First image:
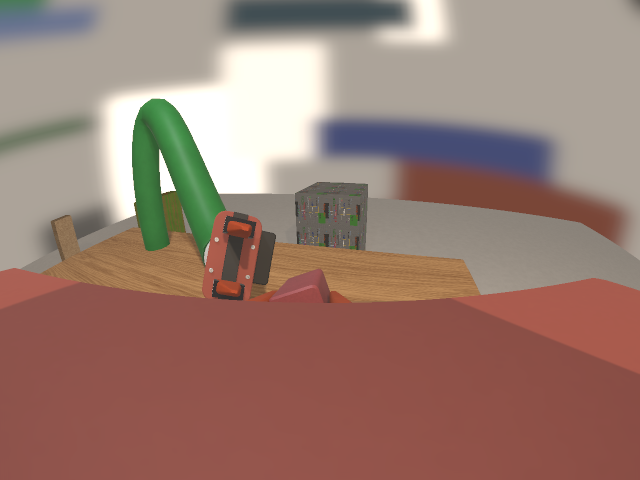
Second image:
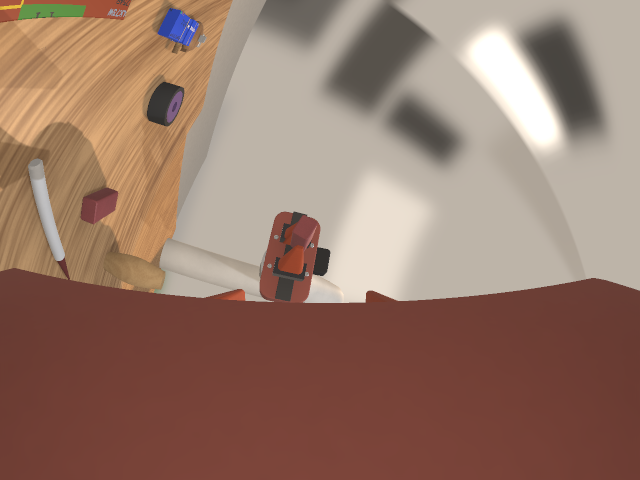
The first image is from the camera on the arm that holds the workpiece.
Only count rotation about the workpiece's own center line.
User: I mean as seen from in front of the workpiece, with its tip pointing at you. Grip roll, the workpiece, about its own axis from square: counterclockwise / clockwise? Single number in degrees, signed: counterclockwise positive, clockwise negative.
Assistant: -19
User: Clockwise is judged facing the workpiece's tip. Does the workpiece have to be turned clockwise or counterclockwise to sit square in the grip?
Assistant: counterclockwise
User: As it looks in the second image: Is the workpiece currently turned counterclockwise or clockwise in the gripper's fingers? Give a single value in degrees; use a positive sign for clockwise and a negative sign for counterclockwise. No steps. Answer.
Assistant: +19
